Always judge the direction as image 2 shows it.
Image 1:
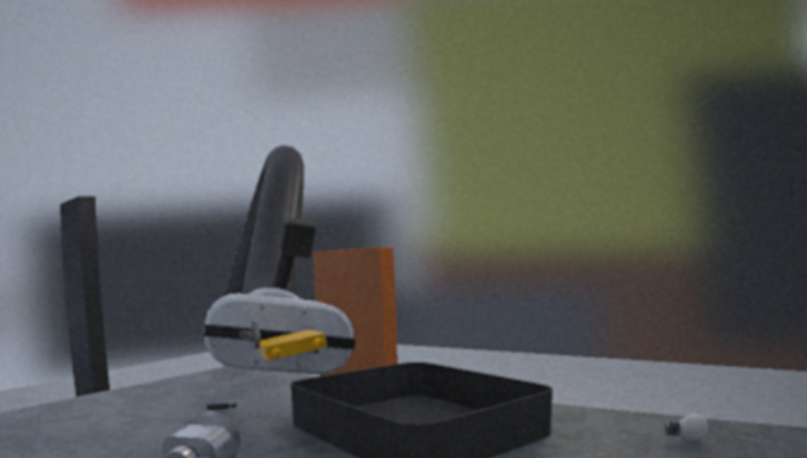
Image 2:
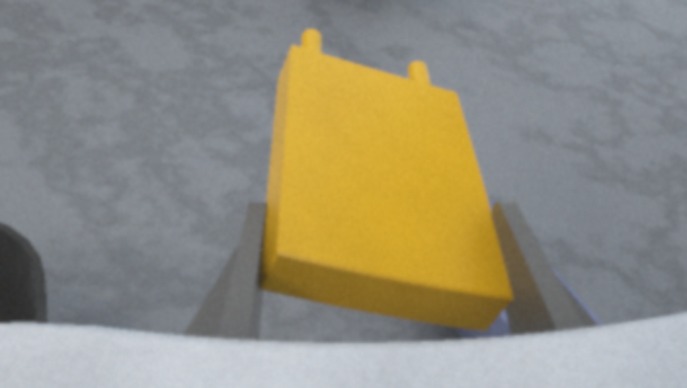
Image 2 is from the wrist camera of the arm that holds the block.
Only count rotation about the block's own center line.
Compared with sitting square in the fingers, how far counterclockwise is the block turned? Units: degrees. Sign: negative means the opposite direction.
-18
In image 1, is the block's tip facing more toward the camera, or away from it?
Toward
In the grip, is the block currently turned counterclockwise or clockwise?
Clockwise
